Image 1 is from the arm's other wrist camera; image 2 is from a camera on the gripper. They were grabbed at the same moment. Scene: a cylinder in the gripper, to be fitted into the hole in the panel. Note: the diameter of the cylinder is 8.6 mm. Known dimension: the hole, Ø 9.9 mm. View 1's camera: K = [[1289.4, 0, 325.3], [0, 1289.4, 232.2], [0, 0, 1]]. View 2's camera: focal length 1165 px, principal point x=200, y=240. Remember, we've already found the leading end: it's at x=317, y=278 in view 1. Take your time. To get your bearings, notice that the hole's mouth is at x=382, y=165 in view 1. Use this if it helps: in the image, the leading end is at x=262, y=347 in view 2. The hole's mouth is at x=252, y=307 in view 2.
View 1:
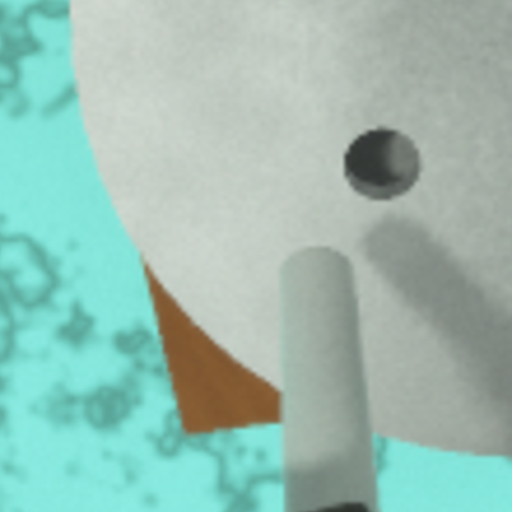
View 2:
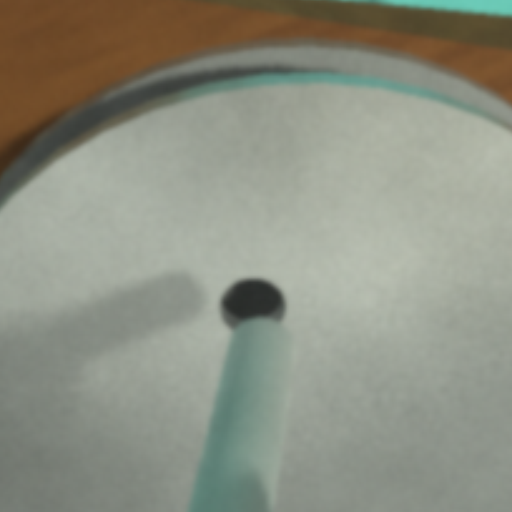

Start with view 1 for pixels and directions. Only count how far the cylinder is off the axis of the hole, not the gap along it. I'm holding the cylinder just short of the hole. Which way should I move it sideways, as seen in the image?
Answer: Right.

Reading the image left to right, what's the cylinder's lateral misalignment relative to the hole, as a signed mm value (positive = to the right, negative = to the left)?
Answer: -8.3 mm

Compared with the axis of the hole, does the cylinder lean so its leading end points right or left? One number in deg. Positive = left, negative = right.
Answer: 2

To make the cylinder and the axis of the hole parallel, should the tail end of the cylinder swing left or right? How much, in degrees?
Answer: left, 2 deg

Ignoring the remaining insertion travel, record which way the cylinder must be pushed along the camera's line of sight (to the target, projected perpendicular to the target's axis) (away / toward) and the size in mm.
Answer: Toward, 2.3 mm

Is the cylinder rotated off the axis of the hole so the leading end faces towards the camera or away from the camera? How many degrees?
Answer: towards, 8 deg

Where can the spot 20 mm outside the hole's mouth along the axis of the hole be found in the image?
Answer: x=389, y=232

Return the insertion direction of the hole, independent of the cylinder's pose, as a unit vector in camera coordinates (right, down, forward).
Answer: [0.00, -0.43, 0.90]

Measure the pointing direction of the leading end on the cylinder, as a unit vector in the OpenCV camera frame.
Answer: [-0.04, -0.55, 0.83]

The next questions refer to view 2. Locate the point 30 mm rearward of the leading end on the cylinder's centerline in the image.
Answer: x=233, y=495

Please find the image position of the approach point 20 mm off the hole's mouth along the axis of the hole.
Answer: x=258, y=380

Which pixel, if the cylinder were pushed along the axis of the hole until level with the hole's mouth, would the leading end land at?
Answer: x=253, y=255

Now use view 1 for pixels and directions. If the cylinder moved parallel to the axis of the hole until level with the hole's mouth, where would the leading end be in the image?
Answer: x=318, y=184

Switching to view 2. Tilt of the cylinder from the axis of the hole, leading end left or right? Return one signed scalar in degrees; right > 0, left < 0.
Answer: 8

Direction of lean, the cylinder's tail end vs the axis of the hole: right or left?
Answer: left
